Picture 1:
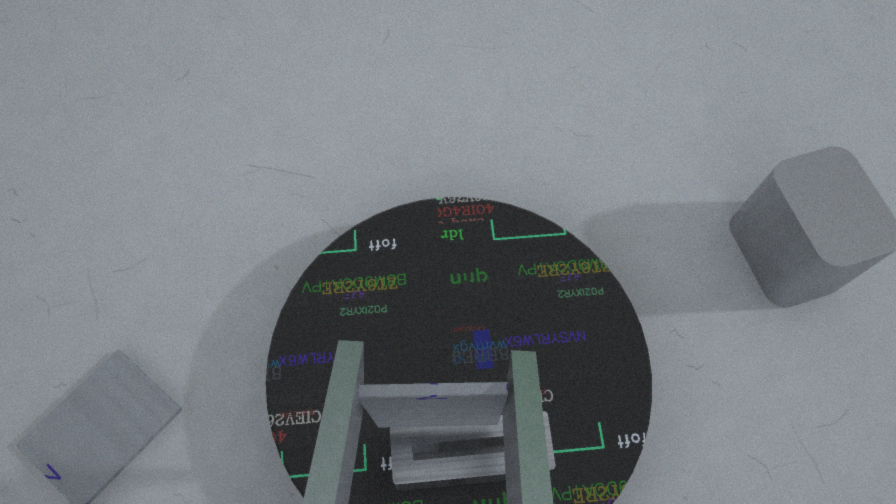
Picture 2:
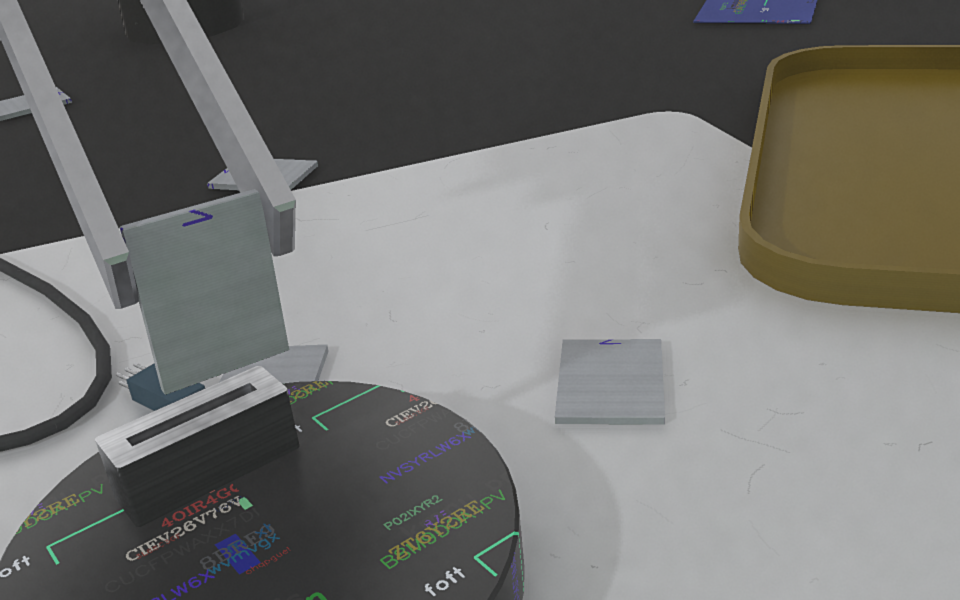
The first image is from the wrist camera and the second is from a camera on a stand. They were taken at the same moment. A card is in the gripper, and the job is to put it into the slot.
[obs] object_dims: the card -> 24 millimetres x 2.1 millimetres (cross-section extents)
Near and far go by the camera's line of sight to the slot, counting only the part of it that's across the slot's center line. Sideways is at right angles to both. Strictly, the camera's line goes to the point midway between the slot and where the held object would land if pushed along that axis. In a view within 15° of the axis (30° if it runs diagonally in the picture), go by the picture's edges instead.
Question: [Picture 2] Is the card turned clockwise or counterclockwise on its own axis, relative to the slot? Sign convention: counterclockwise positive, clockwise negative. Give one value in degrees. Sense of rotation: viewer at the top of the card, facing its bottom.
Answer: -4
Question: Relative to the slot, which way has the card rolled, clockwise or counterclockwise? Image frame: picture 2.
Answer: clockwise
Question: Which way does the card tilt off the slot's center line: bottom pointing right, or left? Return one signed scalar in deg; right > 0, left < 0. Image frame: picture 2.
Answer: -1
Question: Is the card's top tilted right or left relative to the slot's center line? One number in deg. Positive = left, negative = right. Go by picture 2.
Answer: -1
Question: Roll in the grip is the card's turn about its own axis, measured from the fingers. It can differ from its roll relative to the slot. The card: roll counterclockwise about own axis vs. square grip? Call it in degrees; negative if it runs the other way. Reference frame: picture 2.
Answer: 4
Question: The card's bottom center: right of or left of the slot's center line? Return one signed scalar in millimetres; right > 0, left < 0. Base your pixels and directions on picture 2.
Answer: 7.8
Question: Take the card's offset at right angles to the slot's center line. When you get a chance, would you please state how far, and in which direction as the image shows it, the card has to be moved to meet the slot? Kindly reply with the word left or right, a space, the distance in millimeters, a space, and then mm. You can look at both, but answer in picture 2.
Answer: left 7.8 mm
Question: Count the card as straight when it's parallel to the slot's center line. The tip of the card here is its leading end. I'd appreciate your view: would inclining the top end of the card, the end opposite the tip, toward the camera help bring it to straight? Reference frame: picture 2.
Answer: Yes
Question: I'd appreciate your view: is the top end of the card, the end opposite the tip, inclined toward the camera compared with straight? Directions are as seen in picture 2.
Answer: No
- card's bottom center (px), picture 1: (438, 421)
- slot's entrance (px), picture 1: (471, 447)
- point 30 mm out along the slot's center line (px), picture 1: (480, 420)
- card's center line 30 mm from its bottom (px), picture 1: (432, 392)
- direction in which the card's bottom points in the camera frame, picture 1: [0.02, 0.37, 0.93]
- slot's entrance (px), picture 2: (193, 413)
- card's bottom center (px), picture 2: (227, 370)
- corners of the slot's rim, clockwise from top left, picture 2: (125, 438), (249, 382), (257, 389), (132, 446)
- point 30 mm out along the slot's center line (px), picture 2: (154, 272)
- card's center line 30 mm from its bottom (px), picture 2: (193, 219)
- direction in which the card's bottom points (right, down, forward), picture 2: [0.08, 0.89, 0.46]
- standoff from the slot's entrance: 8.6 mm
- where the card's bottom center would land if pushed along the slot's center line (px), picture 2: (236, 408)
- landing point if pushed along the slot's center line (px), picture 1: (437, 428)
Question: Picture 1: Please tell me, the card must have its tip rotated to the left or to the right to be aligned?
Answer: To the left.
